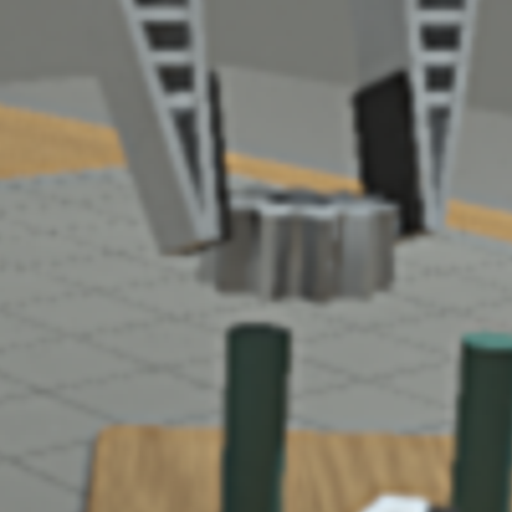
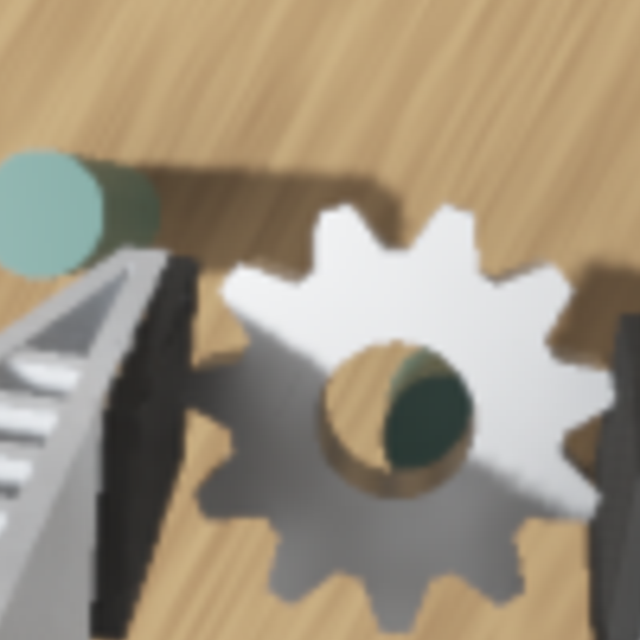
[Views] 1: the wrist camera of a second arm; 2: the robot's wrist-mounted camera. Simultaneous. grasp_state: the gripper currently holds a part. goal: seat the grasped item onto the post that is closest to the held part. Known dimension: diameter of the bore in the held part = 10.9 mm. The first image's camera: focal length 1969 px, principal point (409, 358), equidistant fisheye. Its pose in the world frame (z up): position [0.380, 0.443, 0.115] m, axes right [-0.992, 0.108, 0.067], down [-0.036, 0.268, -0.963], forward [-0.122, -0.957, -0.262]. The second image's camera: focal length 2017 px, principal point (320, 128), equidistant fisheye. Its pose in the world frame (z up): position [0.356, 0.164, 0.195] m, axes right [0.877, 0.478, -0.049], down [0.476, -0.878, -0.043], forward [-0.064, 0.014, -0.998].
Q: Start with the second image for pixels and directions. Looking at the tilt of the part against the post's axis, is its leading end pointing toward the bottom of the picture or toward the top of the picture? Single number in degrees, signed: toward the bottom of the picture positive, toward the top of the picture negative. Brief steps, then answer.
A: Leading end at (400, 398)
10 mm back along its center line: (397, 415)
If it were straight, that would be at (399, 411)
The difference has a component of 4.0 px toward the bottom of the picture
At about 14.39 px/mm, that's 4.0 / 14.39 = 0.3 mm
Its tail end leans asin(0.3 / 10) = 2° that way, so its leading end points toward the top of the picture
Answer: -2
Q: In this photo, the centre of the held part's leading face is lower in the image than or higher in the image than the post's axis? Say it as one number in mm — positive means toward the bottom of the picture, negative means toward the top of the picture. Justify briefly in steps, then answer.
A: Leading end at (400, 398), post at (446, 438)
Gap along the axis ≈ 8.1 mm
Pushed straight on, it lands at (401, 388)
Its miss has a component of 49.4 px toward the top of the picture
Scale that way ≈ 12.73 px/mm
Offset = 49.4 / 12.73 = 3.9 mm
Answer: -3.9
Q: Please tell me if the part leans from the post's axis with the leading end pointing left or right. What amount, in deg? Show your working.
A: Leading end at (400, 398)
10 mm back along its center line: (397, 415)
If it were straight, that would be at (399, 411)
The difference has a component of 2.0 px left
At about 14.5 px/mm, that's 2.0 / 14.5 = 0.1 mm
Its tail end leans asin(0.1 / 10) = 1° that way, so its leading end points right
Answer: 1° right
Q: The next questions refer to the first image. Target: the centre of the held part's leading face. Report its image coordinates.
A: (295, 283)
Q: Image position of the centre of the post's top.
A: (259, 331)
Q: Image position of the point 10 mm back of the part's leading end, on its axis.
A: (298, 218)
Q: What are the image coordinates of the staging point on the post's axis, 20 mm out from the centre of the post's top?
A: (266, 203)
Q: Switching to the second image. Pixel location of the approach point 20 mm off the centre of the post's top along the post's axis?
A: (450, 470)
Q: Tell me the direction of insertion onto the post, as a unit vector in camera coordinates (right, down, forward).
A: [0.05, 0.04, 1.00]
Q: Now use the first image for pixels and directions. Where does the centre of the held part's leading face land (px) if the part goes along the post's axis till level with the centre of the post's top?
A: (292, 335)
